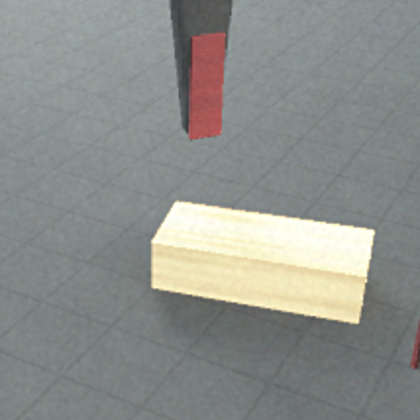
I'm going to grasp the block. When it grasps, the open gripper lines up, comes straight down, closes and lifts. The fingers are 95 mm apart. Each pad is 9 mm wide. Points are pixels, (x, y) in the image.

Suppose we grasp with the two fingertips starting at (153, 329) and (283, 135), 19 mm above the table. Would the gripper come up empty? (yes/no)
yes
